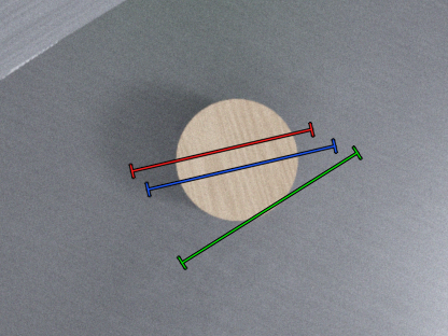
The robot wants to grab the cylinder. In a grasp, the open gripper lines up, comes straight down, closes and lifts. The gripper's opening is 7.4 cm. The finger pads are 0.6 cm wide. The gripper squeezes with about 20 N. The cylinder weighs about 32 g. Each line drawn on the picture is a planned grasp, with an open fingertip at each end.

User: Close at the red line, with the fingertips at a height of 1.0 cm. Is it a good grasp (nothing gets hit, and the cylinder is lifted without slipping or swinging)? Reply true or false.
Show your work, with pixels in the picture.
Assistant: Open fingertips: (132, 171) and (311, 129)
Way in: clear.
The fingers overlap it by 2.4 cm from their tips.
Width at the pads: 4.4 cm
Once gripped, the pads press on it head-on.
Weight: about 32 g
Center of mass: (236, 161), 0.6 cm horizontally from the middle of where it's gripped
The pads can hold that.
Answer: true
